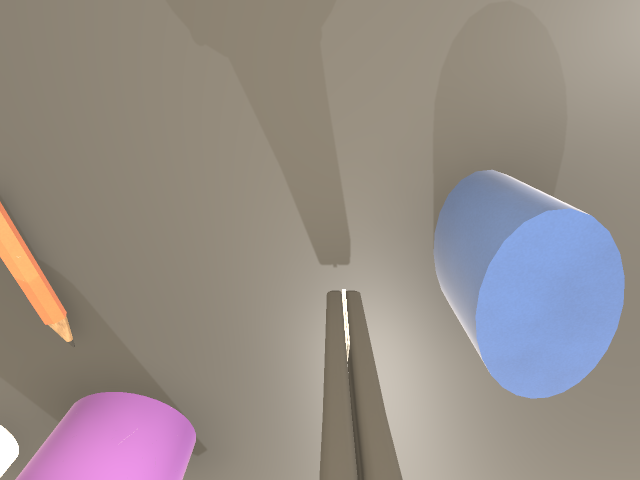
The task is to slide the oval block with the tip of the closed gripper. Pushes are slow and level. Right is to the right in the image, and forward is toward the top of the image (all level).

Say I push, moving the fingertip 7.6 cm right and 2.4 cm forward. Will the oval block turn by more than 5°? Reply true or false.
true
